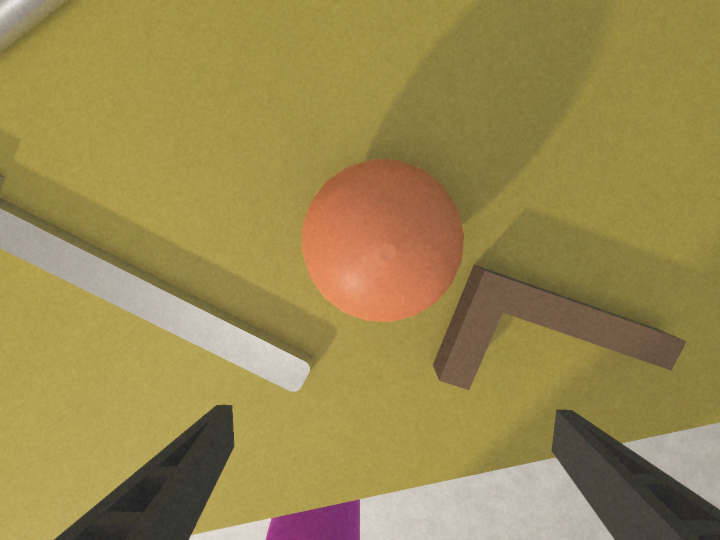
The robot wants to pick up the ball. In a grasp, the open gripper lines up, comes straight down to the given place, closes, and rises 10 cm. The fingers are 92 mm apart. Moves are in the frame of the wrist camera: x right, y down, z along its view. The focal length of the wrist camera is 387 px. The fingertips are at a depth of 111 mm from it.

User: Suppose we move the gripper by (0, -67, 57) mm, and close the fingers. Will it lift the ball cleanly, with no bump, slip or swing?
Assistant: Yes

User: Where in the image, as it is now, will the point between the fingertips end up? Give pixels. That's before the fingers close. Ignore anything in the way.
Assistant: (382, 220)

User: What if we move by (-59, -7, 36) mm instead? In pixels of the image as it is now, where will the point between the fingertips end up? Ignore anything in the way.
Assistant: (229, 371)

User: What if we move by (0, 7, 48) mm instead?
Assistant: (383, 397)
